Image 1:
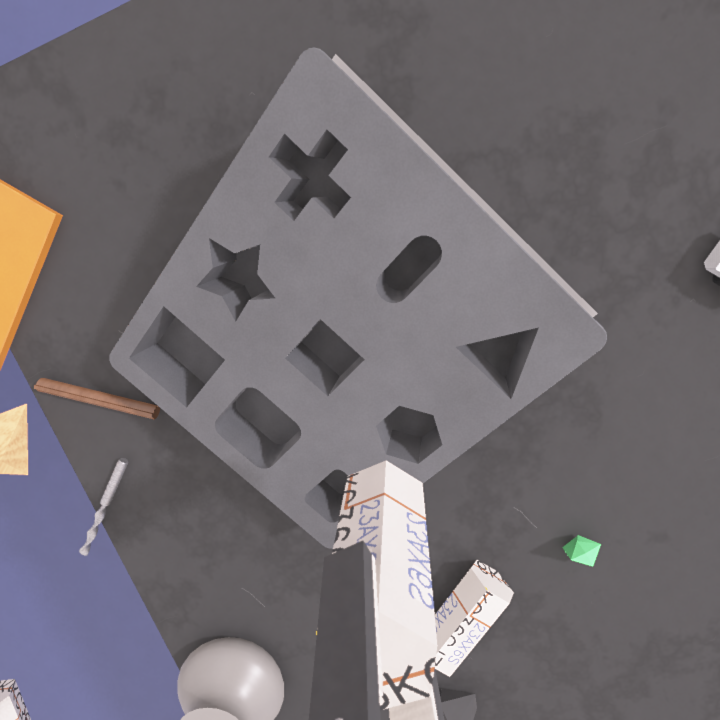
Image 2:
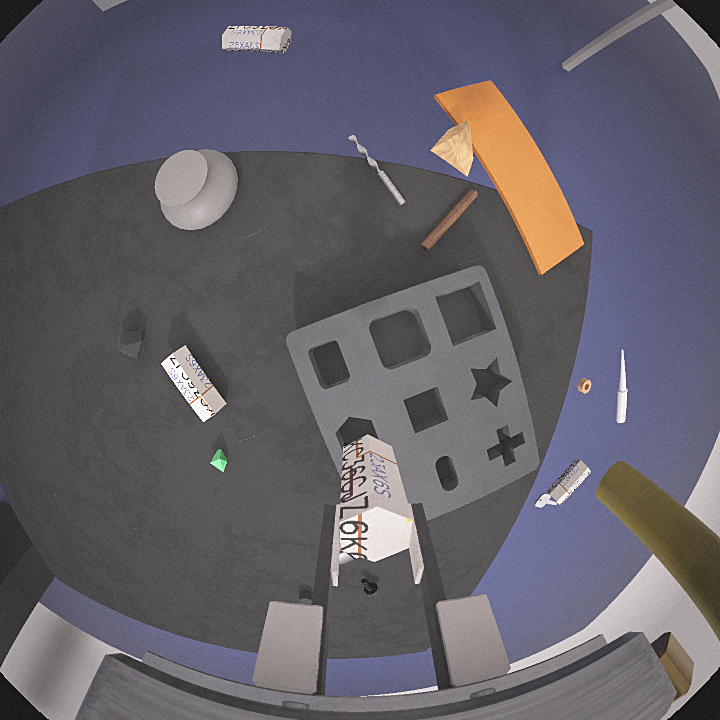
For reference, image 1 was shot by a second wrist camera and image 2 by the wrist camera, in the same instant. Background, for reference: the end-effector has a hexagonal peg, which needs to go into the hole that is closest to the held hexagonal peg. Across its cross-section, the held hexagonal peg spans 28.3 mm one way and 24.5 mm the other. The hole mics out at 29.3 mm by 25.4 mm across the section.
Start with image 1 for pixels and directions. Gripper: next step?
Tilt the hexagonal peg's rear end 6.0° to the left and 5.2° away from the viewer, pivoting on its tip. Twist it 20.7° anticlockwise, as seen from its rear end. Shift the hexagonal peg 5 mm to the right and 3 mm away from the viewer. Then slide it straight in.
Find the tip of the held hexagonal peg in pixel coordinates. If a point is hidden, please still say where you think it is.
(383, 498)
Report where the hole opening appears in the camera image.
(408, 435)
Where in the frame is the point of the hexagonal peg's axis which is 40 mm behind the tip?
(377, 597)
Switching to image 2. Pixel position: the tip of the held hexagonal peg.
(367, 459)
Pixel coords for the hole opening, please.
(357, 436)
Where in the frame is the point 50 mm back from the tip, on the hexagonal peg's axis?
(374, 524)
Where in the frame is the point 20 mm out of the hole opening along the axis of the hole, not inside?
(357, 446)
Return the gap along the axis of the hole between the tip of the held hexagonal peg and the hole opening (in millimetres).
46 mm
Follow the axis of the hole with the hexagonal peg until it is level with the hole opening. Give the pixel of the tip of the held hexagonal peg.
(364, 433)
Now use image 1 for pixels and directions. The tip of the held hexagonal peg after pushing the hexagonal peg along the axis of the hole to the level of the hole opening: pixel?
(399, 427)
